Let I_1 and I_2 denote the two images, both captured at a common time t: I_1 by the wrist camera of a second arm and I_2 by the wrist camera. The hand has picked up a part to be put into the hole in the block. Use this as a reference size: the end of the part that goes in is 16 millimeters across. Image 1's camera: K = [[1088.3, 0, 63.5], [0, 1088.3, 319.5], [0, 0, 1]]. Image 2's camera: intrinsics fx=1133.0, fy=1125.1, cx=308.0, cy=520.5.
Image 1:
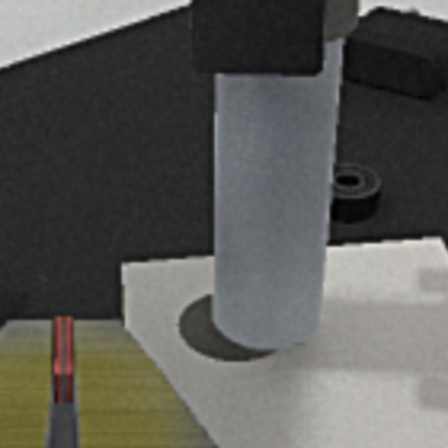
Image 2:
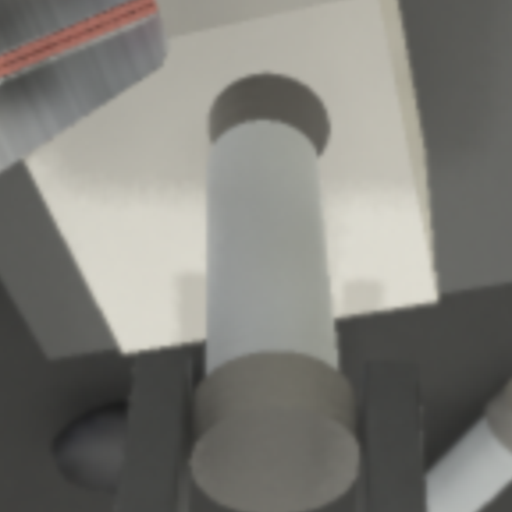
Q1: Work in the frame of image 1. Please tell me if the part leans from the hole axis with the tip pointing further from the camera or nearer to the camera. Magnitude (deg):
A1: nearer, 3°

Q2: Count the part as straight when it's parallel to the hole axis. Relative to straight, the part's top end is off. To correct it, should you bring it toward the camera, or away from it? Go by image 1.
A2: toward
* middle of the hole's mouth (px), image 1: (234, 325)
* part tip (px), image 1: (266, 322)
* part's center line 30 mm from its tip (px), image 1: (274, 142)
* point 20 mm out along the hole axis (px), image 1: (237, 216)
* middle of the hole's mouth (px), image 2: (268, 128)
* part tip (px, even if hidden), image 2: (262, 165)
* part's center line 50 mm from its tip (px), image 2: (274, 427)
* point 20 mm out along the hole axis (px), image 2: (264, 220)
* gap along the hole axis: 1.8 mm
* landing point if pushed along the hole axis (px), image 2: (263, 158)
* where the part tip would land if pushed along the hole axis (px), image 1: (265, 331)

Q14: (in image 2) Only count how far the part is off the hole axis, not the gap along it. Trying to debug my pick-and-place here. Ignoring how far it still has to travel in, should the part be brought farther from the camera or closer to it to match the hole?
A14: Closer

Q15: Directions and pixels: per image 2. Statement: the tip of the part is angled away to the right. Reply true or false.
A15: false

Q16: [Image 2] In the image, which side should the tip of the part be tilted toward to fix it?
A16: Right
